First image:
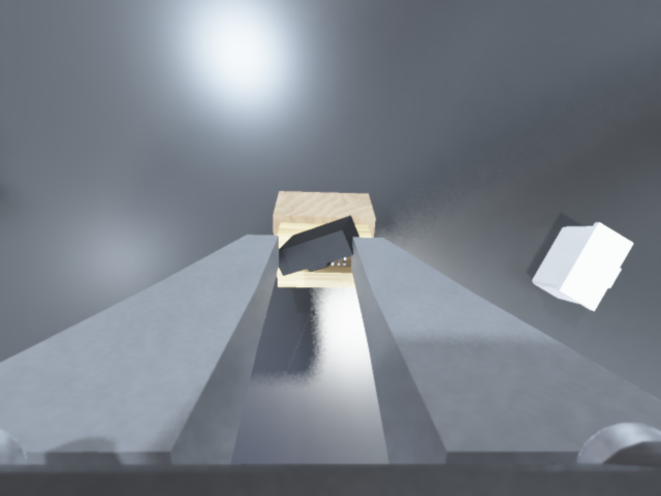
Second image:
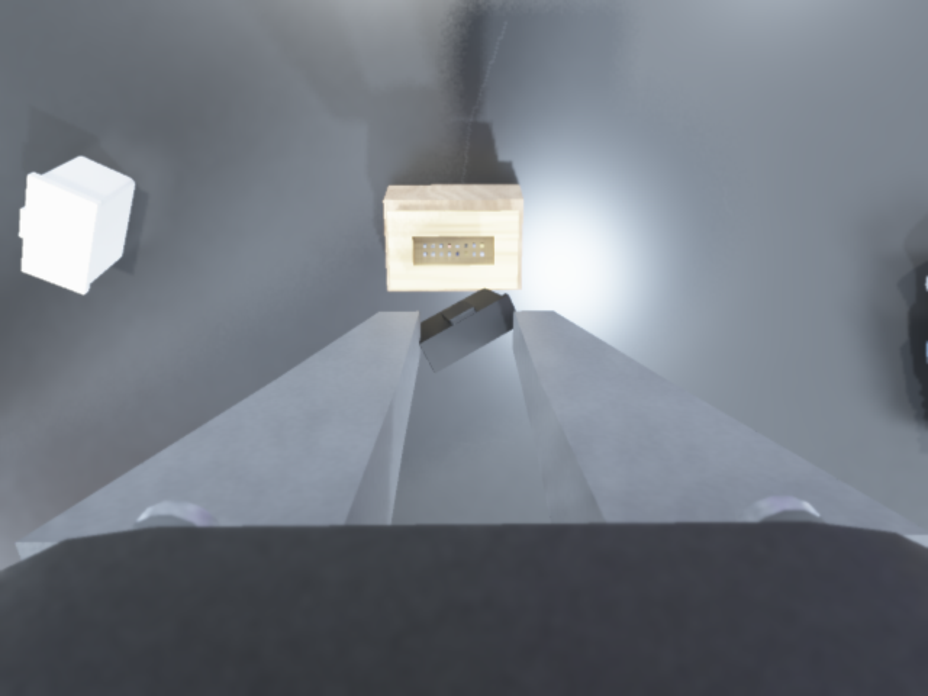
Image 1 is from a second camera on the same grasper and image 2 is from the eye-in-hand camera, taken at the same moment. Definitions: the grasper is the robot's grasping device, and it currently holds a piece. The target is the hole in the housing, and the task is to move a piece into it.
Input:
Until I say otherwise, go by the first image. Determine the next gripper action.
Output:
Swing the piece's back end 16° to the right, pivoting on its leading end. Twist it 25° clockwise, as seen from its back end. Move the piece 0.8 mm to the left and 14.2 mm away from the viewer. Then guide it straight in.

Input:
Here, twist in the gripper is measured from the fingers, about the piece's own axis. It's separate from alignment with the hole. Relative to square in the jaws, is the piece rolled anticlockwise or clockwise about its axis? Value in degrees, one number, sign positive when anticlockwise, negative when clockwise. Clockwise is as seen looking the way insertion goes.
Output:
26
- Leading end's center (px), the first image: (325, 235)
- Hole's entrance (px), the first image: (324, 263)
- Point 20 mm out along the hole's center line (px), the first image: (324, 293)
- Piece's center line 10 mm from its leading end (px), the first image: (315, 248)
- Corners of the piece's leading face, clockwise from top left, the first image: (292, 234), (351, 214), (359, 235), (301, 254)
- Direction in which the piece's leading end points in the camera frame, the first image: [0.25, -0.36, 0.90]
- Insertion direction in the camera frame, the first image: [-0.03, -0.37, 0.93]
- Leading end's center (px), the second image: (453, 319)
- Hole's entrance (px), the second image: (453, 250)
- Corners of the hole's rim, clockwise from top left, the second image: (412, 236), (494, 235), (494, 265), (412, 266)
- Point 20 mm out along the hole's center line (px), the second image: (451, 260)
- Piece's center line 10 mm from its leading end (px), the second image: (466, 329)
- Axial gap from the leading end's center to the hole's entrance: 11.4 mm
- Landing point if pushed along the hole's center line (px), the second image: (454, 309)
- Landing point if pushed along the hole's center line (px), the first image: (324, 222)
